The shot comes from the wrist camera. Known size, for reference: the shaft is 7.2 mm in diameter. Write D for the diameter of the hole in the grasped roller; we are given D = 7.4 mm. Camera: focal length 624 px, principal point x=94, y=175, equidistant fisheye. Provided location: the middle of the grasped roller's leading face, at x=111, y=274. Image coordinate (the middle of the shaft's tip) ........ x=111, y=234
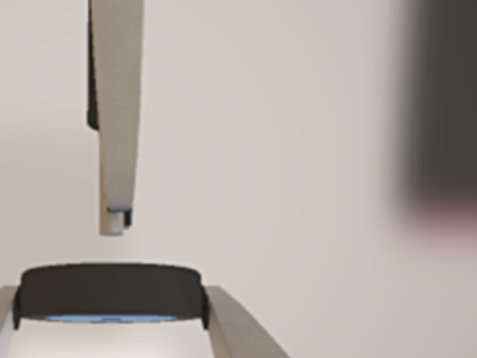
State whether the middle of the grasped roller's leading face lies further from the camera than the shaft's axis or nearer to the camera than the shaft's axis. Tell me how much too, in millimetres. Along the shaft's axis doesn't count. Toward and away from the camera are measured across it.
Unclear from this view: somewhere between 2.0 mm nearer and 10.0 mm further. I'd look again from closer, or from another side.
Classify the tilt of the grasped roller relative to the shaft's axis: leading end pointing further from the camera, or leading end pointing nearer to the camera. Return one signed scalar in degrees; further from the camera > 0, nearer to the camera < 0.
0
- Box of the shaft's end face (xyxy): [99, 232, 123, 236]
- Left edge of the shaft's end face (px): x=99, y=234
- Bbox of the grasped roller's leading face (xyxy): [21, 262, 201, 283]
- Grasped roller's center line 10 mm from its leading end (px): x=111, y=308
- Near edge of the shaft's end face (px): x=111, y=232
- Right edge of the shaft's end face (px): x=123, y=234
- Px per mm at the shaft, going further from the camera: 0.6
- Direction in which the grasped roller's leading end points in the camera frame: [0.01, -0.96, 0.27]
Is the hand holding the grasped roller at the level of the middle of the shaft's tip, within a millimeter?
No
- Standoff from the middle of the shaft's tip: 11.8 mm
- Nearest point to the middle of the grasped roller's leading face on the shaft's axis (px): x=111, y=274
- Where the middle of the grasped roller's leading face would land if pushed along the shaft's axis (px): x=111, y=234
